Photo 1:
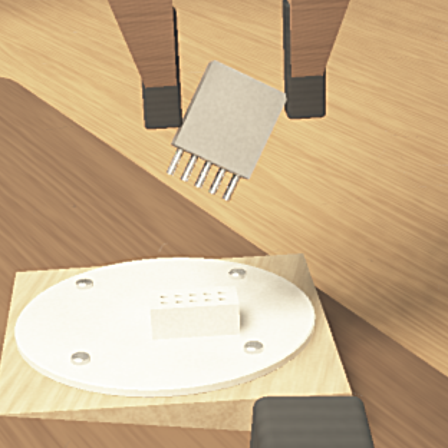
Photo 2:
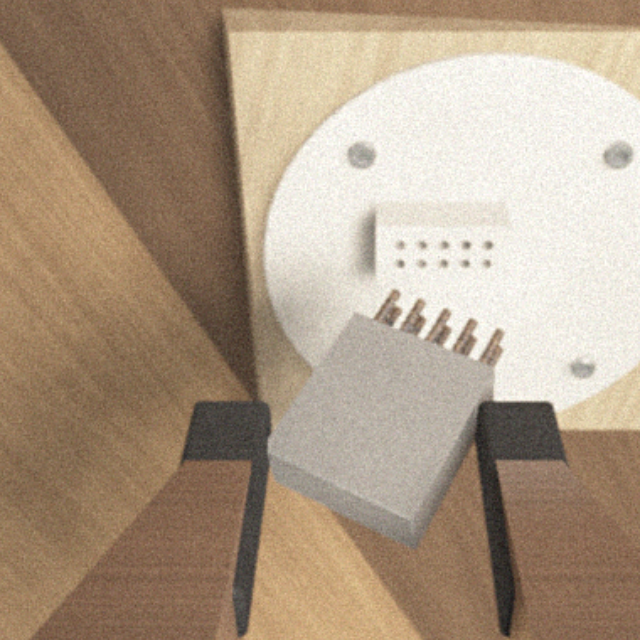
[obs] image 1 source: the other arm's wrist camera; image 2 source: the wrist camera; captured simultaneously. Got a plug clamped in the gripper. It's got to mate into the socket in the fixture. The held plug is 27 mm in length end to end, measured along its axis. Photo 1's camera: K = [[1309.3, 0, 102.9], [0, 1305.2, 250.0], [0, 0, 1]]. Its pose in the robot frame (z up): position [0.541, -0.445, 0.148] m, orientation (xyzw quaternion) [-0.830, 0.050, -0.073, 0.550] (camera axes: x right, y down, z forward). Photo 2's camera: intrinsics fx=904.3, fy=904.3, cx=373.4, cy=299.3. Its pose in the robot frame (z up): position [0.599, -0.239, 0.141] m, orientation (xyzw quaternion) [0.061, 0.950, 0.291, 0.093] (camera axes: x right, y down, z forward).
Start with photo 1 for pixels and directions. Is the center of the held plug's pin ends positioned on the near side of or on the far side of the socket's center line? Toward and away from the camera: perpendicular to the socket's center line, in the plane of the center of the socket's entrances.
Near side

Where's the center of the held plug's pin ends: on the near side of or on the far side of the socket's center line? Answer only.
Near side

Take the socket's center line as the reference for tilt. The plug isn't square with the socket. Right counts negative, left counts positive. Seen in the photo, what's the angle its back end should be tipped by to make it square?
28°

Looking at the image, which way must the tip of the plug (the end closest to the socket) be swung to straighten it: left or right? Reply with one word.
right

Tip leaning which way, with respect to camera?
Toward the camera.

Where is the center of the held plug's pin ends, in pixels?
[197, 187]

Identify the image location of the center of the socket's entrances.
[193, 297]

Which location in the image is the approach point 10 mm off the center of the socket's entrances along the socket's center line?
[191, 259]

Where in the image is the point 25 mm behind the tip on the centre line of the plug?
[244, 86]

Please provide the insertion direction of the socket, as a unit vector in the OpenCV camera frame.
[0.08, 0.92, 0.38]

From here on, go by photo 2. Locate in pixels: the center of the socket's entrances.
[443, 255]

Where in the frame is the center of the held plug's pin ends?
[447, 320]

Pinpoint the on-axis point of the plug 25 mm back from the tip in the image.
[347, 485]

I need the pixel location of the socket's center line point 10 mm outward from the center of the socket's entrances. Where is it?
[447, 290]

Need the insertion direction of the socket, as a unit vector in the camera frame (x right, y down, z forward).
[0.00, -0.57, 0.82]

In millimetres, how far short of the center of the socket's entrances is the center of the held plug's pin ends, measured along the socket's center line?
32.3 mm

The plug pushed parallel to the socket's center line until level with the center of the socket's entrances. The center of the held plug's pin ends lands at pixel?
[433, 195]

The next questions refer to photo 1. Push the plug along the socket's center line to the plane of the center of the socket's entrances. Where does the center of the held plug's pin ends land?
[204, 315]
